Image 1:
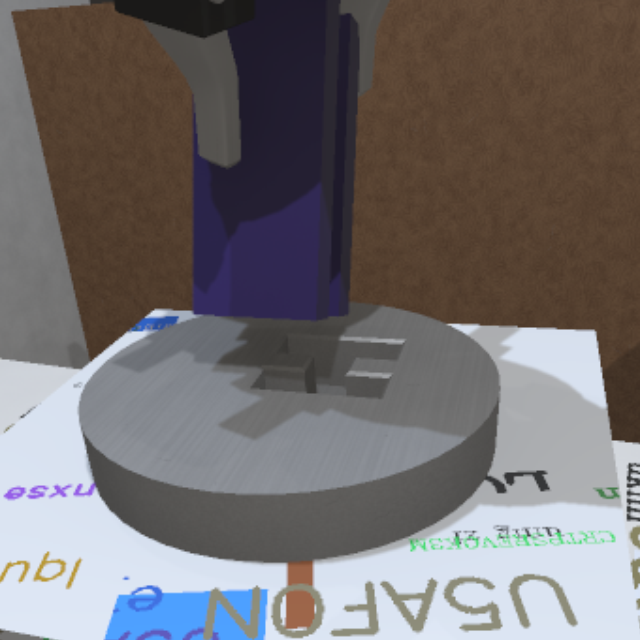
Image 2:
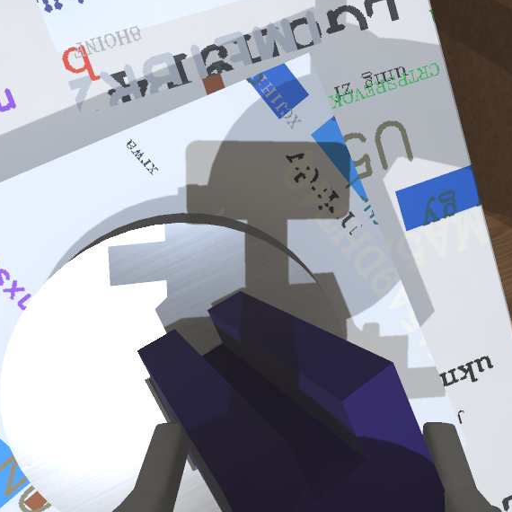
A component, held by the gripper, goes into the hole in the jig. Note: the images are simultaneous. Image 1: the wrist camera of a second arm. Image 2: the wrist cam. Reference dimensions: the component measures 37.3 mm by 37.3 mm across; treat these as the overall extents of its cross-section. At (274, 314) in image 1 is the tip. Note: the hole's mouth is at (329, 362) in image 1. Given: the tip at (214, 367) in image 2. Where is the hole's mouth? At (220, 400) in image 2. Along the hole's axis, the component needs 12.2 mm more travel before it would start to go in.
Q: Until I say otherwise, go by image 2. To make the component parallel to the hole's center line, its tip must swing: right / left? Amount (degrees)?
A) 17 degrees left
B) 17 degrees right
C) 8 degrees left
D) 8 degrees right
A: B

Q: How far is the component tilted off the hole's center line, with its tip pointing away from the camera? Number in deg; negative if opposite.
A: 8

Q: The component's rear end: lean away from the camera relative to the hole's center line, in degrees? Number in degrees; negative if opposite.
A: -8

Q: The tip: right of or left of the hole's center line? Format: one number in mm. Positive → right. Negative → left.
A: -2

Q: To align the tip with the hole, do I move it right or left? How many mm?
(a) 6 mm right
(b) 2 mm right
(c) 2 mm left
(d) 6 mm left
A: b

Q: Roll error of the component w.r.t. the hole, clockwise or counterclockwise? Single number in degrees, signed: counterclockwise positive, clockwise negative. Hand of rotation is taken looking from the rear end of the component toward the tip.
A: -1

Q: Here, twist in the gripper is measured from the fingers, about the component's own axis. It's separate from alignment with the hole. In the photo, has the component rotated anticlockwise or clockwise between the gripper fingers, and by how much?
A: It has rotated 25° anticlockwise between the fingers.

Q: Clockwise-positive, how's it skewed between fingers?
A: -25°

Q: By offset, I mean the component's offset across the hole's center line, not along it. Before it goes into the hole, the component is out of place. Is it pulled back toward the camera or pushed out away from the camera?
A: Pulled back
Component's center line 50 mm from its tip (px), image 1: (278, 142)
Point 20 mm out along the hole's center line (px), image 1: (326, 299)
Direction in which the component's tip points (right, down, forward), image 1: [-0.03, 0.98, 0.19]
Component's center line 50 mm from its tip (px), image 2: (274, 428)
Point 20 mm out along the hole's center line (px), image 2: (221, 434)
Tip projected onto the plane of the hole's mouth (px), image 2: (214, 351)
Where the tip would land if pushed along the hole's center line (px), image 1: (277, 351)
